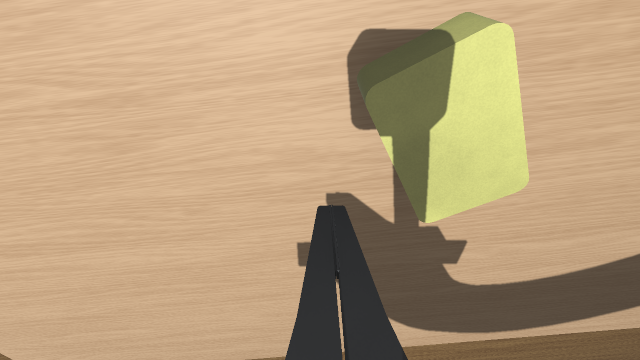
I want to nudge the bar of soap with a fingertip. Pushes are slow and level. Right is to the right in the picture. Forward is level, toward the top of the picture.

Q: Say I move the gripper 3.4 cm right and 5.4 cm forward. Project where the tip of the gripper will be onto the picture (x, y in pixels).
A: (417, 109)

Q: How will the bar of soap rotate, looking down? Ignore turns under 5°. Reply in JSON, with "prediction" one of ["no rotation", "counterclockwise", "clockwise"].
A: {"prediction": "clockwise"}

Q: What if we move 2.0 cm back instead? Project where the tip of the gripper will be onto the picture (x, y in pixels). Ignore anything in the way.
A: (330, 235)

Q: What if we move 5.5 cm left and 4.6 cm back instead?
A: (239, 265)

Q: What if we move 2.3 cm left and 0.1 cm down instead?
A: (286, 208)

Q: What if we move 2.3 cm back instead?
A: (329, 238)

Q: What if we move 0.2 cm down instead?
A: (330, 205)

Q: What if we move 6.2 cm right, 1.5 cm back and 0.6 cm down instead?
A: (438, 219)
